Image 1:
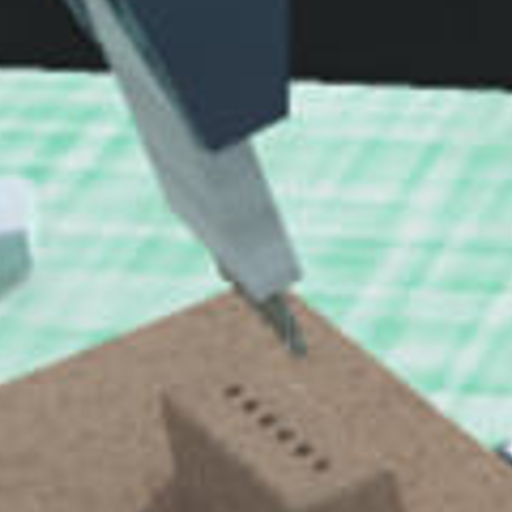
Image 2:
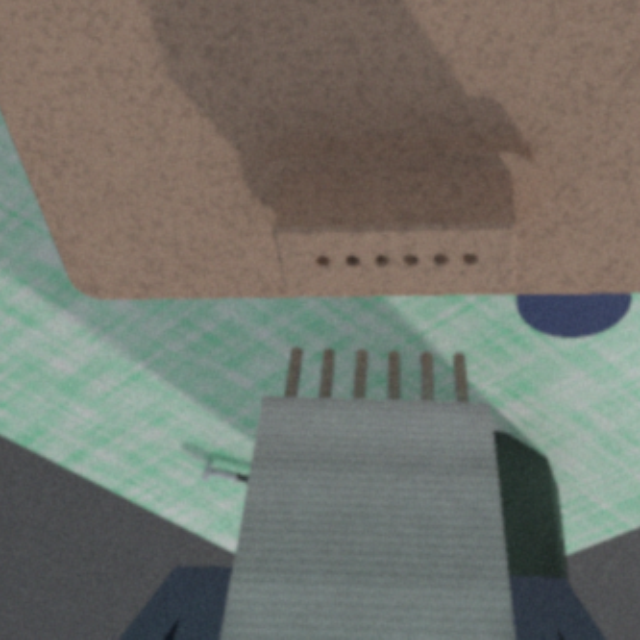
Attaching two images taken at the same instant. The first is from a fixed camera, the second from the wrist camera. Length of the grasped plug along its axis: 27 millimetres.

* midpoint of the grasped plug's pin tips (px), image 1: [264, 315]
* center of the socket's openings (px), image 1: [275, 427]
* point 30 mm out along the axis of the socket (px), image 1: [201, 44]
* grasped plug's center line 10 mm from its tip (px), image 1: [216, 195]
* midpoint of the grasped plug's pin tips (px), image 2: [378, 354]
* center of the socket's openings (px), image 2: [396, 260]
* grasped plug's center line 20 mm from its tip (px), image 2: [369, 599]
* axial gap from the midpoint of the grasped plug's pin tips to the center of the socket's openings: 9 mm
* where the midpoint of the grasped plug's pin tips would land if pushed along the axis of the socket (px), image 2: [383, 263]
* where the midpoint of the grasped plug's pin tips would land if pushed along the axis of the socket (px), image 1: [286, 432]
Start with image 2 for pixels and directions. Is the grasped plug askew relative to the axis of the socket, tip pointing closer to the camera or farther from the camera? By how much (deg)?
farther, 9 deg
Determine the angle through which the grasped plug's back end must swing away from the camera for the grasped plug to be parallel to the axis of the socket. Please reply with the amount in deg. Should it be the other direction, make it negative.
9
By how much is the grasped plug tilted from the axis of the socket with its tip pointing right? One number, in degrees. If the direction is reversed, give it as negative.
-1
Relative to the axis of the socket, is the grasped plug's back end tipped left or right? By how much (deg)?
right, 1 deg
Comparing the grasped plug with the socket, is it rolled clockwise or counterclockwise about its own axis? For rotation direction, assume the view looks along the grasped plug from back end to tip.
clockwise
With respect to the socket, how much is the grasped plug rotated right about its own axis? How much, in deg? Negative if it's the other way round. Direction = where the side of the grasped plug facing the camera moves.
6
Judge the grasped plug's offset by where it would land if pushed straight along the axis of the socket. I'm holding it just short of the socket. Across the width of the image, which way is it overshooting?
To the left.
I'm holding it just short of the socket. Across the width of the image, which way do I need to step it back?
To the right.
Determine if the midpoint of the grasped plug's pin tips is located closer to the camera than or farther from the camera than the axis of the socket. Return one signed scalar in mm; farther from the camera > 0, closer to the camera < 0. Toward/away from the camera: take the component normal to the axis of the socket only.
0
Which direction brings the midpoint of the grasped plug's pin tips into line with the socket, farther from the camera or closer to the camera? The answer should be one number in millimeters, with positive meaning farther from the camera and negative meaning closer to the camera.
0
